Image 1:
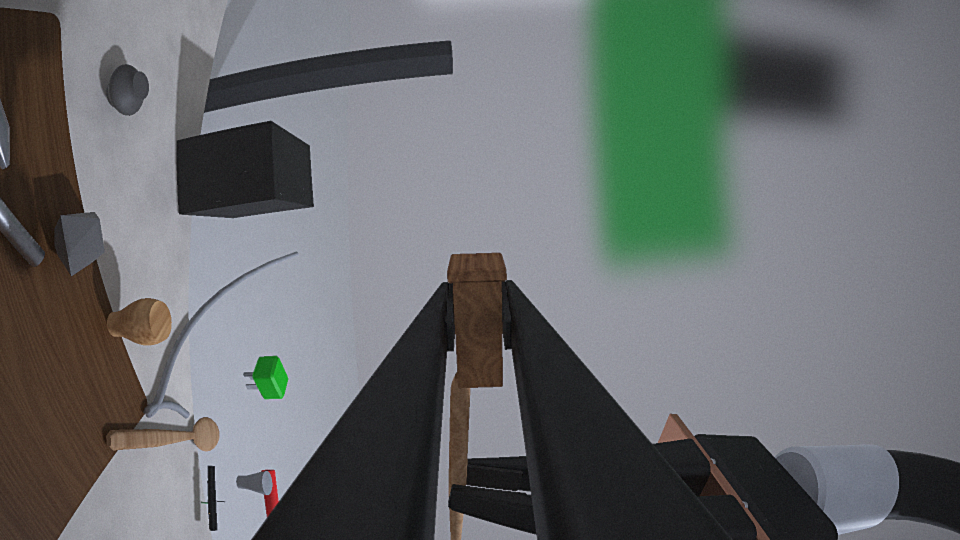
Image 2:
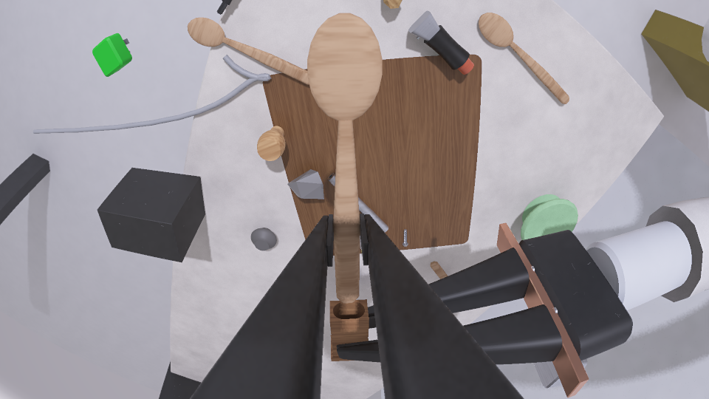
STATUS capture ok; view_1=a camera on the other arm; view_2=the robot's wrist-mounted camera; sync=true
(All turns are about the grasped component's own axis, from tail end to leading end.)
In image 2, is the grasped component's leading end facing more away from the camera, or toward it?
Away
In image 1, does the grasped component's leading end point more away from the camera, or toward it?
Toward
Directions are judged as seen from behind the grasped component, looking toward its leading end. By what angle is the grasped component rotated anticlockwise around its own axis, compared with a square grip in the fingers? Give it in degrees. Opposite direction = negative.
4
